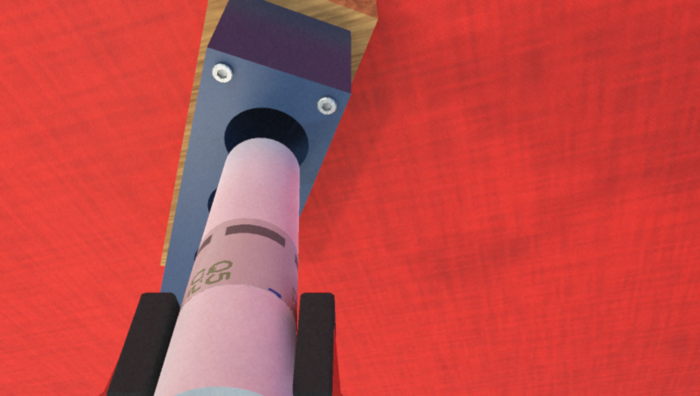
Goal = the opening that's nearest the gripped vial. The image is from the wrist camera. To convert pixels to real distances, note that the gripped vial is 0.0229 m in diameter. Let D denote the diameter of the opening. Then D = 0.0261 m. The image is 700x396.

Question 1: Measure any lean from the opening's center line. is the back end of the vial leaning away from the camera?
no

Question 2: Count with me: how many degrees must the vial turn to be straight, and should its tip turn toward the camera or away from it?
13 degrees, toward the camera.

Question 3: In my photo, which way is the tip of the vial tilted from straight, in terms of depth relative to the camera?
Away from the camera

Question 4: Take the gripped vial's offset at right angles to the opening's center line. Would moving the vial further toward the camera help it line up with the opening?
Yes

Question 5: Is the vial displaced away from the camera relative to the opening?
Yes
